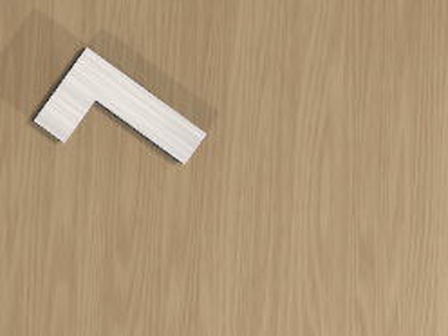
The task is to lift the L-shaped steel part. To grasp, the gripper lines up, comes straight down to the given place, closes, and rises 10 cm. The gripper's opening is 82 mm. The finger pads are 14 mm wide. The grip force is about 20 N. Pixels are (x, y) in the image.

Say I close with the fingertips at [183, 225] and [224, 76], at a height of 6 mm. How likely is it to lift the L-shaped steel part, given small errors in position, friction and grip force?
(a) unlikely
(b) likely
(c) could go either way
a
